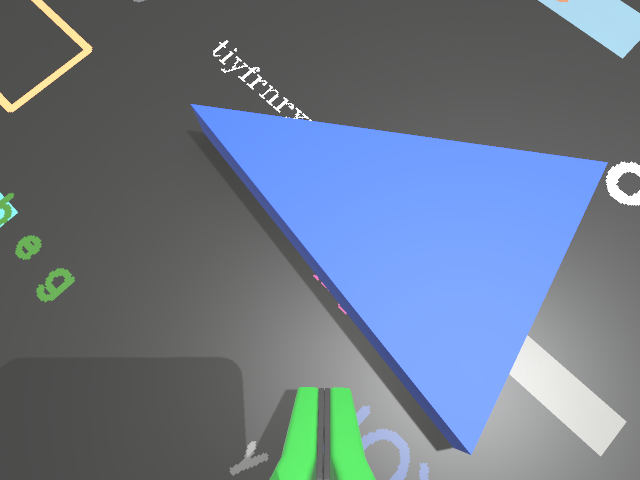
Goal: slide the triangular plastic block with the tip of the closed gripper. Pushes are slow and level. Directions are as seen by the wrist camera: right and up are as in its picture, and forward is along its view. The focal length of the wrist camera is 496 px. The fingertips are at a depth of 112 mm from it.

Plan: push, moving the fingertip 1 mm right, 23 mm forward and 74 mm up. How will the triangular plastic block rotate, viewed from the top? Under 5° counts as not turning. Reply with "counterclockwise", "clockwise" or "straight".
clockwise
